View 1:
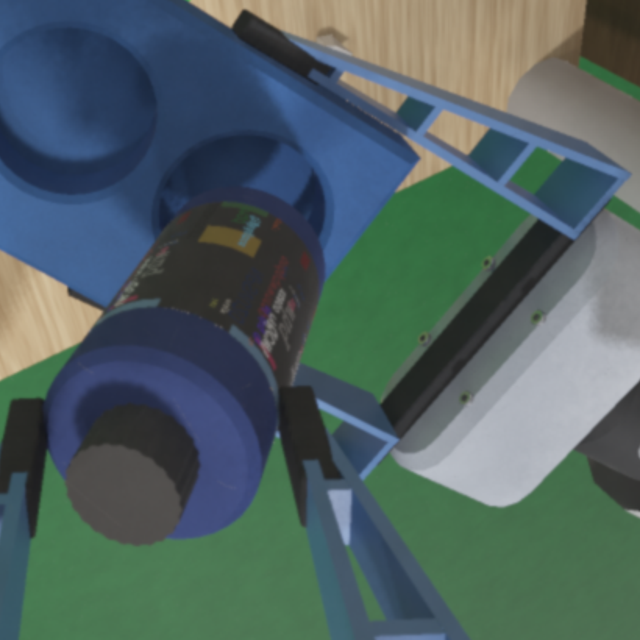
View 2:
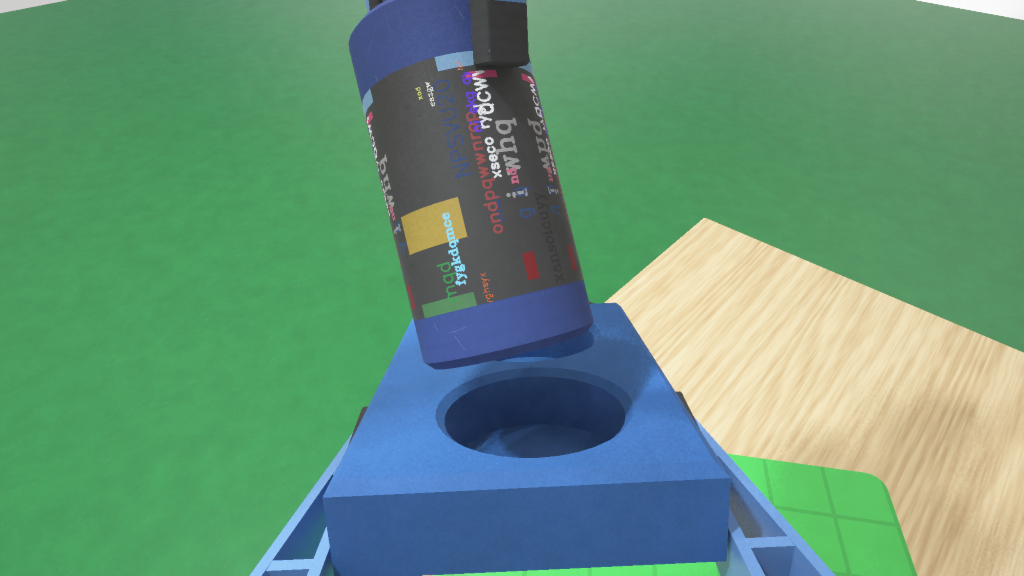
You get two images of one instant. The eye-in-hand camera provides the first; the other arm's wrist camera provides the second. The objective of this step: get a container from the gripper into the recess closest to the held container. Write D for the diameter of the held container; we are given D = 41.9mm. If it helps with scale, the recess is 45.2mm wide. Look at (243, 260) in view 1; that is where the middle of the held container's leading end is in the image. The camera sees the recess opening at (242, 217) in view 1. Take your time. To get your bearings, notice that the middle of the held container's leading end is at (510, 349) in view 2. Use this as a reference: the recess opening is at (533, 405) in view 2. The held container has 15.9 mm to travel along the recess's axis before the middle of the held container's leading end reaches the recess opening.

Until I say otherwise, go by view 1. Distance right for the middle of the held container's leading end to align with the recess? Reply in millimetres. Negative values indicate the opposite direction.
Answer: 2.6

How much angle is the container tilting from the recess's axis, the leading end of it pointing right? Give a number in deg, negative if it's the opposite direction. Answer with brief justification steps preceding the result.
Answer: Leading end at (243, 260)
50 mm back along its center line: (190, 363)
If it were straight, that would be at (270, 367)
The difference has a component of 77.1 px left
At about 4.85 px/mm, that's 77.1 / 4.85 = 15.9 mm
Its rear end leans asin(15.9 / 50) = 19° that way, so its leading end points right
=> 19

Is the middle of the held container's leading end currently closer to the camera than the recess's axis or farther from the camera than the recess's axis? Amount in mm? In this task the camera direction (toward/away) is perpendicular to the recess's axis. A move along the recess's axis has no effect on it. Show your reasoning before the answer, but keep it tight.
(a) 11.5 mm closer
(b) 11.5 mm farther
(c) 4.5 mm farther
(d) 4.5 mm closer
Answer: View 1: leading end at (243, 260), recess at (242, 217)
View 2: leading end at (510, 349), recess at (533, 405)
Let g be the gap along the axis, d the offset away from view 1's camera, and s the offset to the right in view 1
s ≈ -2.6 mm
In view 1 it looks 10.6 mm out along the axis: 0.41 g + 0.91 d + 0.01 s = 10.6
In view 2 it looks 13.6 mm out along the axis: 0.9 g - 0.33 d - 0.29 s = 13.6
Solving: g = 15.9 mm, d = 4.5 mm
=> c

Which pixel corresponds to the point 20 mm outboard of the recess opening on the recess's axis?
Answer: (251, 249)

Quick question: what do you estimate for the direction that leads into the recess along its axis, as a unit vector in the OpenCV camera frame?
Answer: [0.00, -0.38, 0.93]

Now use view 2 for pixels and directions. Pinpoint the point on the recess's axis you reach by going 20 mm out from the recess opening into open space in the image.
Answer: (530, 330)

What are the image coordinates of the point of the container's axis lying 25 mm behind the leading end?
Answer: (486, 248)

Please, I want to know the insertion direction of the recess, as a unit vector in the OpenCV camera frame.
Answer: [0.05, 0.97, 0.26]

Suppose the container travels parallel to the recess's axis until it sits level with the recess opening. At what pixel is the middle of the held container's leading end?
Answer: (514, 409)

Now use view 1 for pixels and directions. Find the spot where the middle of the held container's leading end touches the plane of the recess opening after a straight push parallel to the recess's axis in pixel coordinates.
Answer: (237, 234)

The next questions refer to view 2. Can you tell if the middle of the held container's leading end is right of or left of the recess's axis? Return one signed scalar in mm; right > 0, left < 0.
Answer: -4.9

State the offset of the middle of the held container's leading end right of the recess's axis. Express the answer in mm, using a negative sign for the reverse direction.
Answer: -4.9
